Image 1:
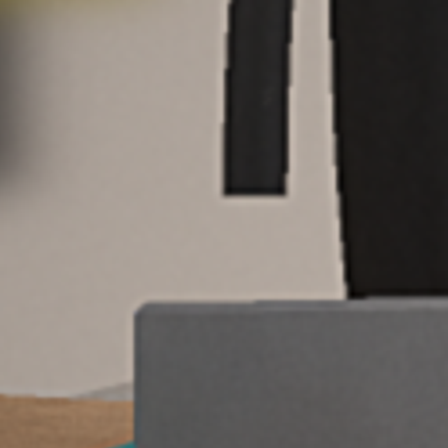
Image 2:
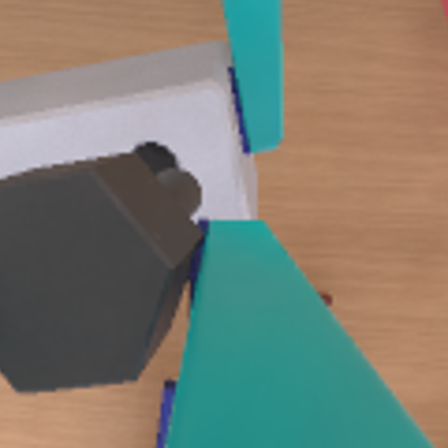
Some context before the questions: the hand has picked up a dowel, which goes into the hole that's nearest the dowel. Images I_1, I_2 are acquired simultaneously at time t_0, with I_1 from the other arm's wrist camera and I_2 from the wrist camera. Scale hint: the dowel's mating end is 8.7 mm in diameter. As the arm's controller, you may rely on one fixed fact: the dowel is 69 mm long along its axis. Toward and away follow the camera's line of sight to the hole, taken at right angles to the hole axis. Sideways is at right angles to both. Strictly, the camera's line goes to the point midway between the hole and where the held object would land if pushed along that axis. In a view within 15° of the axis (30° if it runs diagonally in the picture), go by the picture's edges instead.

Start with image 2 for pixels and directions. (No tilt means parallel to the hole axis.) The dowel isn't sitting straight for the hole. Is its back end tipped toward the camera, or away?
Toward
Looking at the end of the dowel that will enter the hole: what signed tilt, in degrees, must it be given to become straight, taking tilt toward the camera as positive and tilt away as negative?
9°
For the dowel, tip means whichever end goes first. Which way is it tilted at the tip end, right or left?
right
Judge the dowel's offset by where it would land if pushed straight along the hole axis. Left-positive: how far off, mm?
-5.2 mm
